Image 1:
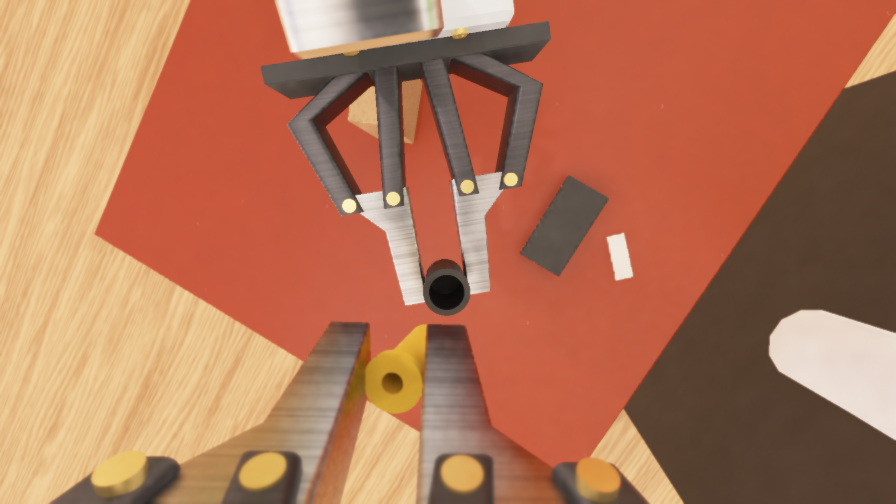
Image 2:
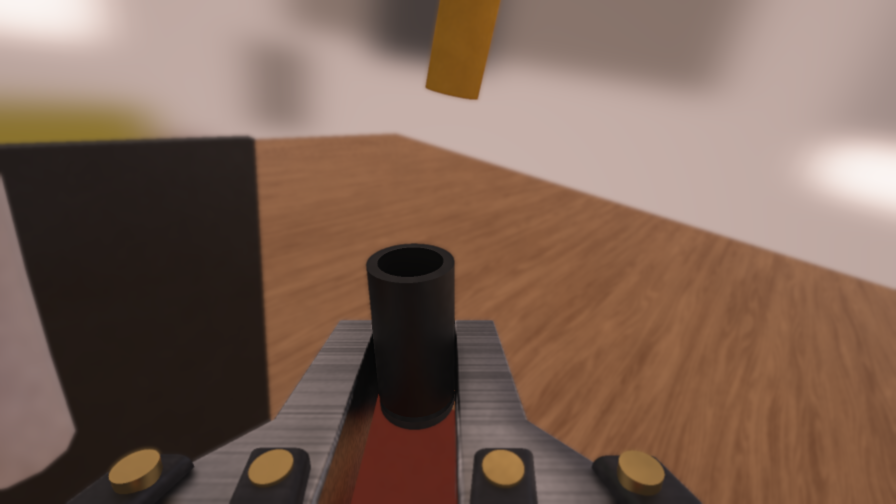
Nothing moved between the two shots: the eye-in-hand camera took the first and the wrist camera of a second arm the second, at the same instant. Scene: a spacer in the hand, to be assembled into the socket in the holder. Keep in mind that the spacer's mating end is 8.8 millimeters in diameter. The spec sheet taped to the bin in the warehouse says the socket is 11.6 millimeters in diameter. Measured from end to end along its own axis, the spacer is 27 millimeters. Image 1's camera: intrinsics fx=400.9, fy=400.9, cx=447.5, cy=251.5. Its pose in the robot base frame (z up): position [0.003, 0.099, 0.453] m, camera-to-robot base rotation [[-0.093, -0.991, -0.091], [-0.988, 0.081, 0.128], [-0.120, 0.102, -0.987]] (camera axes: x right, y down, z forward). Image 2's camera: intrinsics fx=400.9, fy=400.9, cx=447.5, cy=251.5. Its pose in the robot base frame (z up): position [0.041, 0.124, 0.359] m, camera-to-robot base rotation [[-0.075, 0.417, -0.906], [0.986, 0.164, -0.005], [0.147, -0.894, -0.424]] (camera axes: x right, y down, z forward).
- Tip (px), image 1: (426, 341)
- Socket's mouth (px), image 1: (446, 292)
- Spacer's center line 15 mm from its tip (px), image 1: (410, 360)
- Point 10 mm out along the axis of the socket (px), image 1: (447, 298)
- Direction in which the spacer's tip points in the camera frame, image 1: [0.18, -0.08, 0.98]
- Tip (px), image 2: (451, 93)
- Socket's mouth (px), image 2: (410, 261)
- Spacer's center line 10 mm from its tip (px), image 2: (465, 23)
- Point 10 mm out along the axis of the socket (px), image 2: (408, 206)
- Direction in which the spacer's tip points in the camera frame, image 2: [-0.20, 0.87, 0.45]
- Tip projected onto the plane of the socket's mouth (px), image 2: (451, 245)
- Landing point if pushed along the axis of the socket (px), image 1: (428, 316)

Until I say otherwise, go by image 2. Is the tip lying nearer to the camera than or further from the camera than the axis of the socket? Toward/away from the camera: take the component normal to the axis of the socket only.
Further

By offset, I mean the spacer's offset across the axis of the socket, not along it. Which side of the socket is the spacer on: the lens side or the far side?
the far side

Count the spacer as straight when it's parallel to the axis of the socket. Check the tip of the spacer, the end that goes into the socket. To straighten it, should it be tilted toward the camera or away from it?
Toward the camera

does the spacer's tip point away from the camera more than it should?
yes

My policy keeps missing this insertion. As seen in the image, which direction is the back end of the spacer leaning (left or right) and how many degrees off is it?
Right, 12 degrees

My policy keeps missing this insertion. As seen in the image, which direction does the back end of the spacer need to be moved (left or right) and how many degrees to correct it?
Left, 12 degrees
